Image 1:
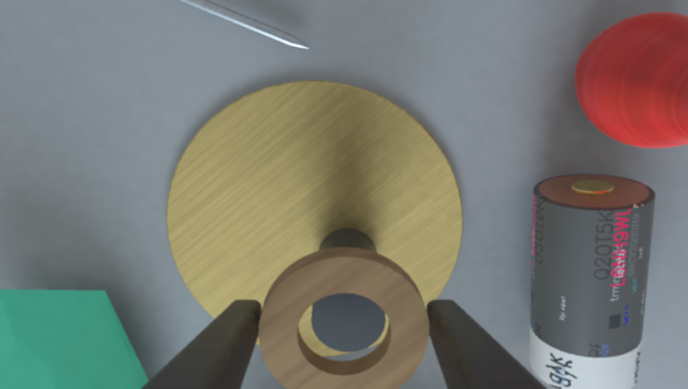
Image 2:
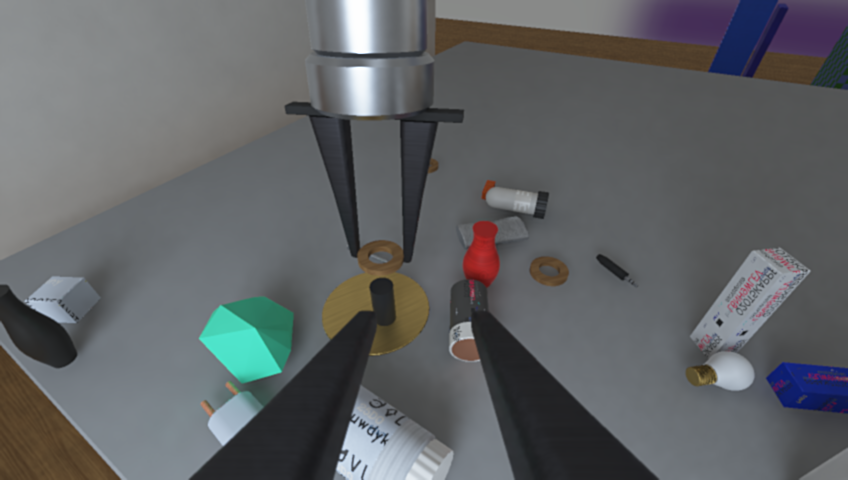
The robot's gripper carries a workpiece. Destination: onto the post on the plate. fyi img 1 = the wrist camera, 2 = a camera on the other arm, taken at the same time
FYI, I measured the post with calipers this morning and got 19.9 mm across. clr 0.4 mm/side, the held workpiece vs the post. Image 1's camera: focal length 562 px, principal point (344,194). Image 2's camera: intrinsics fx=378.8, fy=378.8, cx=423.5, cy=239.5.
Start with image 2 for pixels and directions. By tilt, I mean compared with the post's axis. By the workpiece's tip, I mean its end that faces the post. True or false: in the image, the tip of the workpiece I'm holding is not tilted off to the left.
False
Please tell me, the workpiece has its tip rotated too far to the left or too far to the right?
Too far to the left.
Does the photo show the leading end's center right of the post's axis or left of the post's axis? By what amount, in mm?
Right, 2 mm
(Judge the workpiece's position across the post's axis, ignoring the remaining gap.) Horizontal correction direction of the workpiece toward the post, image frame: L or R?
L
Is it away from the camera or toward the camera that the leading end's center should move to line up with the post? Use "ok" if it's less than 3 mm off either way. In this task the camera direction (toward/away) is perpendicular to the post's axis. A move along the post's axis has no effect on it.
Toward
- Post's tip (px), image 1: (348,320)
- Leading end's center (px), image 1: (343,322)
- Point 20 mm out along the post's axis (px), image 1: (349,365)
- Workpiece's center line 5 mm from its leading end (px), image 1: (344,333)
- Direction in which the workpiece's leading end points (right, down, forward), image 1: [-0.03, -0.31, 0.95]
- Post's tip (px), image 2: (381,285)
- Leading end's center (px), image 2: (381,259)
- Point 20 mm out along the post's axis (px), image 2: (379,268)
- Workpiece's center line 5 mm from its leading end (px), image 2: (380,255)
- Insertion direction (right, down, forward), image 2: [0.01, 0.77, 0.64]
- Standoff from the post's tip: 19 mm
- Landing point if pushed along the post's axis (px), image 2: (382,276)
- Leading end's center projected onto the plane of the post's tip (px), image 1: (343,282)
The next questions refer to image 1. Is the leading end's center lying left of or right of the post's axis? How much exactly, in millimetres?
Left, 1 mm
